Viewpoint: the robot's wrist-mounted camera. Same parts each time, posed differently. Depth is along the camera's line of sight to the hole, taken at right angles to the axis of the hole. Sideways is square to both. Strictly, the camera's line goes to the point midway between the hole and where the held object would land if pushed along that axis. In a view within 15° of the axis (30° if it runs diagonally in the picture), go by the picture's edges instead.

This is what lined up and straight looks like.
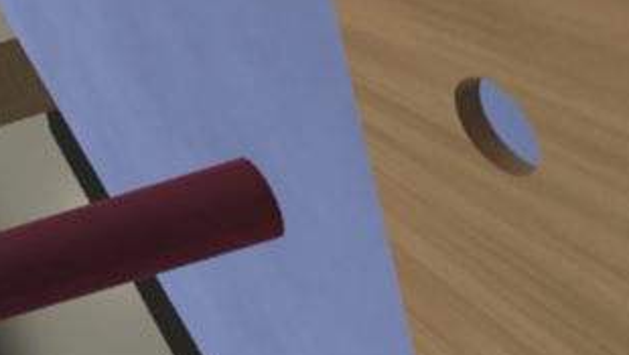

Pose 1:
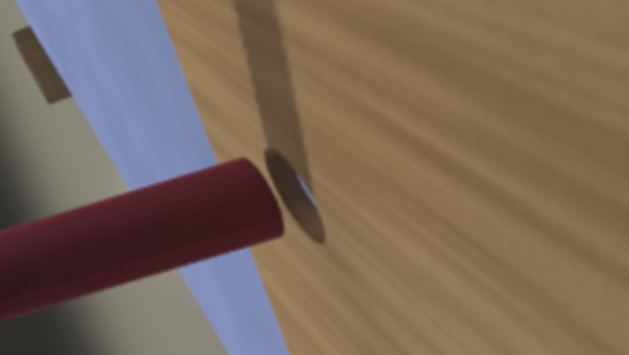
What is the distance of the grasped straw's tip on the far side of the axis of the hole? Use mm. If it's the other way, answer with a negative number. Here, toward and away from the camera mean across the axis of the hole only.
-1.6
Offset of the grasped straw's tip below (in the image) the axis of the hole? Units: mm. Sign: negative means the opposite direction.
-0.8
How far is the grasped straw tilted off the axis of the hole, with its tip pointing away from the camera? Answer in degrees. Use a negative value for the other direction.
5
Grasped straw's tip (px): (260, 196)
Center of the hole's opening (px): (293, 194)
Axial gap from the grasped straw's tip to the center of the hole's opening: 3.3 mm

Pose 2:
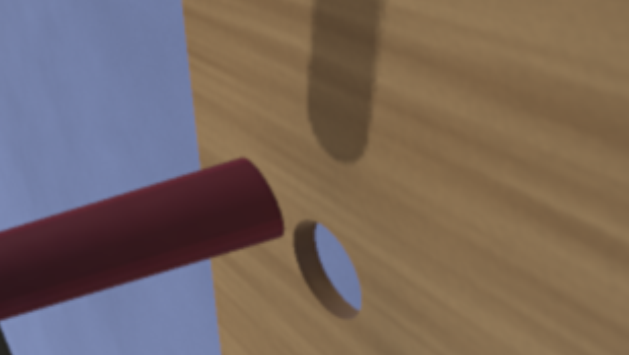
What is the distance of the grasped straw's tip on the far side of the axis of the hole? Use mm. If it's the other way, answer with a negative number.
-7.0
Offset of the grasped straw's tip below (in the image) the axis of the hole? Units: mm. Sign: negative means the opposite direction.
-7.8
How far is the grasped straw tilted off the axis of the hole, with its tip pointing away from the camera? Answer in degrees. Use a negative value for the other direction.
-9
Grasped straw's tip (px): (260, 196)
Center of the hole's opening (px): (325, 268)
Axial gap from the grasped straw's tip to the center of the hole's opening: 7.0 mm

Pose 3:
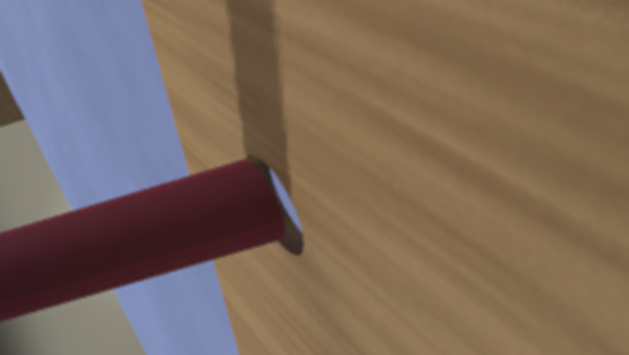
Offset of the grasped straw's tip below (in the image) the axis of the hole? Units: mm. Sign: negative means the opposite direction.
-0.7
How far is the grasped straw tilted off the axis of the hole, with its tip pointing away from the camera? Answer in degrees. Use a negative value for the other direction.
0
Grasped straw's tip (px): (261, 199)
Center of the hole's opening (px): (272, 204)
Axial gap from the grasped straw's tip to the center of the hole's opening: 0.8 mm

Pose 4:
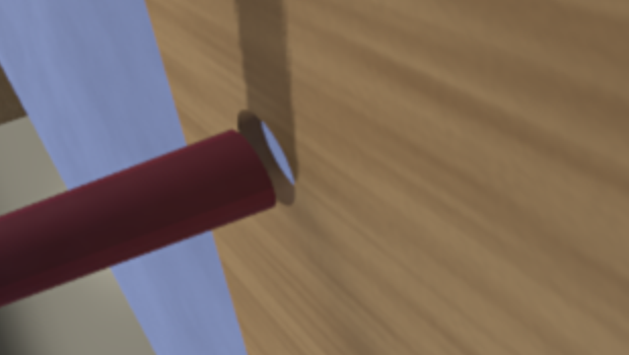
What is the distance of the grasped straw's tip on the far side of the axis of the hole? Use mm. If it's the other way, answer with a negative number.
-2.0
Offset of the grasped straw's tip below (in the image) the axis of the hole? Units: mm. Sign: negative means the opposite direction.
0.6
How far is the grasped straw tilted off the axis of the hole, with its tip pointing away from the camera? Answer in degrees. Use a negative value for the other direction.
-1
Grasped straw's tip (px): (250, 168)
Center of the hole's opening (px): (264, 156)
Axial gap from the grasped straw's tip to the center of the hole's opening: 2.4 mm

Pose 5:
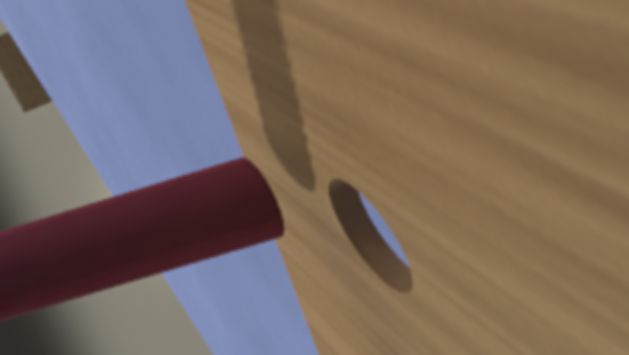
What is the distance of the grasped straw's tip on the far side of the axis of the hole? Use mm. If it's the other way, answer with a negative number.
9.7
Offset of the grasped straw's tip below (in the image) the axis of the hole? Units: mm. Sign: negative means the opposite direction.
-6.1
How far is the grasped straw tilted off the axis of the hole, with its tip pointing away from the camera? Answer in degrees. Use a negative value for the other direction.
3
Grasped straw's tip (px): (260, 196)
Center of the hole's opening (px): (368, 234)
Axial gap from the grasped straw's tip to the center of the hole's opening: 3.6 mm

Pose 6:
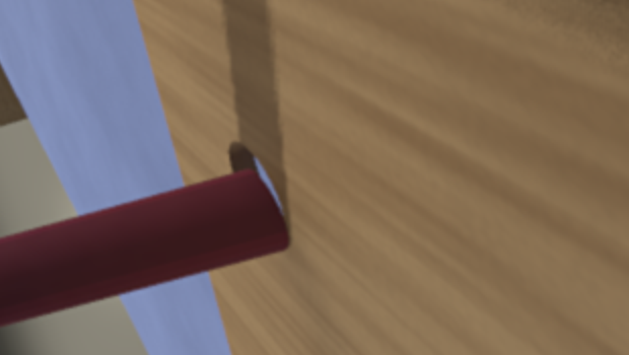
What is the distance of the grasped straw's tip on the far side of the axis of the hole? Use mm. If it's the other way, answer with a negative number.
-0.7
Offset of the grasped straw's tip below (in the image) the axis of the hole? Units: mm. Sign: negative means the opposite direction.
2.0
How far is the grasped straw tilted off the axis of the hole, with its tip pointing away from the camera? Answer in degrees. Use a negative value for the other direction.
1
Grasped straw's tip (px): (265, 209)
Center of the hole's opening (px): (255, 189)
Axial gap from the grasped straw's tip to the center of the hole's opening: 0.2 mm

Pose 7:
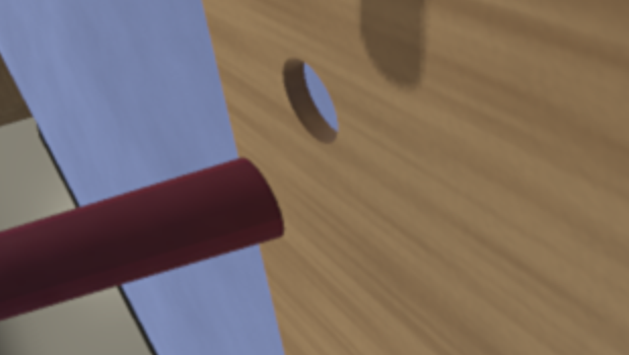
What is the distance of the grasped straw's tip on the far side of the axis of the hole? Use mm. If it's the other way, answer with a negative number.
-9.8
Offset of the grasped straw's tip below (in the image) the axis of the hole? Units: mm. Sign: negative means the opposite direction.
7.8
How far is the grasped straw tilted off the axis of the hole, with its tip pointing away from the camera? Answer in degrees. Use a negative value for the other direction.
-1
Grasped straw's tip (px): (260, 196)
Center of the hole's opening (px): (308, 100)
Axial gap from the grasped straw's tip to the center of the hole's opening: 12.5 mm
